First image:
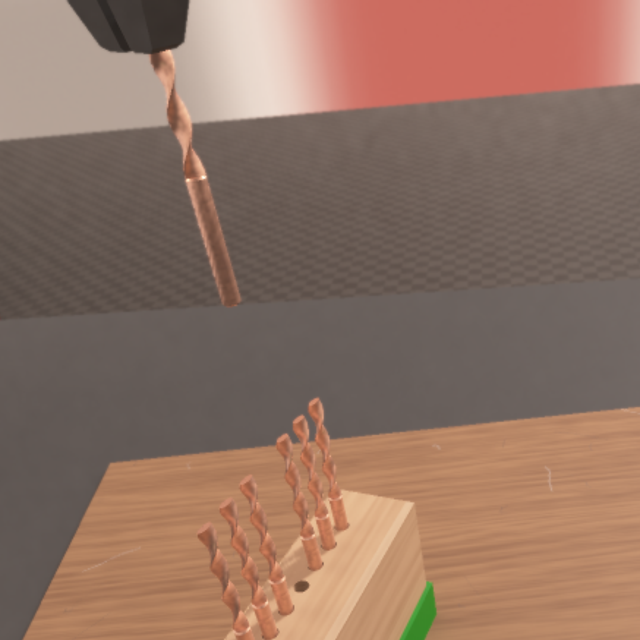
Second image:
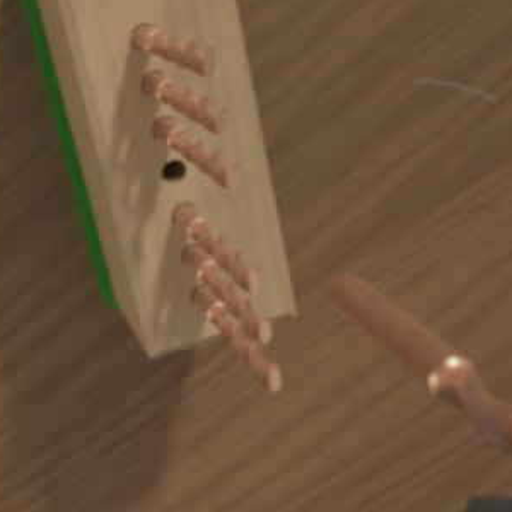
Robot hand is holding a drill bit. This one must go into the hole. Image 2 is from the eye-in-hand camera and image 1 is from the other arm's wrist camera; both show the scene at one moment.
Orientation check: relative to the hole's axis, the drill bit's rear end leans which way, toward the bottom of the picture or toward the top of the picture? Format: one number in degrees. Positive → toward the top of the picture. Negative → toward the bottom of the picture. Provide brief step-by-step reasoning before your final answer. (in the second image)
Leading end at (347, 291)
30 mm back along its center line: (488, 408)
If it were straight, that would be at (494, 406)
The difference has a component of 2.2 px toward the bottom of the picture
At about 12.37 px/mm, that's 2.2 / 12.37 = 0.2 mm
Its rear end leans asin(0.2 / 30) = 0° that way
So: 0
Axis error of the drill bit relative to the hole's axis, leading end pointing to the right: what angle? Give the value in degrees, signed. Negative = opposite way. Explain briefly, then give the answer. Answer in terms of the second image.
Leading end at (347, 291)
30 mm back along its center line: (488, 408)
If it were straight, that would be at (494, 406)
The difference has a component of 4.9 px to the left
At about 13.61 px/mm, that's 4.9 / 13.61 = 0.4 mm
Its rear end leans asin(0.4 / 30) = 1° that way, so its leading end points to the right
So: +1
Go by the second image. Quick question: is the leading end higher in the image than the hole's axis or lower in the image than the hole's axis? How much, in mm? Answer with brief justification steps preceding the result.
Leading end at (347, 291), hole at (174, 171)
Gap along the axis ≈ 76.6 mm
Pushed straight in, it lands at (174, 156)
Its miss has a component of 15.8 px toward the top of the picture
Scale that way ≈ 6.07 px/mm
Offset = 15.8 / 6.07 = 2.6 mm
So: 2.6 mm higher
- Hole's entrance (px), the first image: (301, 586)
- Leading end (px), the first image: (232, 303)
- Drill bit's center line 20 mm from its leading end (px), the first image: (202, 201)
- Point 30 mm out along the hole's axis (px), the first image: (275, 495)
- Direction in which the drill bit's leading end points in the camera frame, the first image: [0.11, 0.81, 0.58]
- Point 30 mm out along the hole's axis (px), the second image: (222, 212)
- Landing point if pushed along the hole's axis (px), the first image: (308, 579)
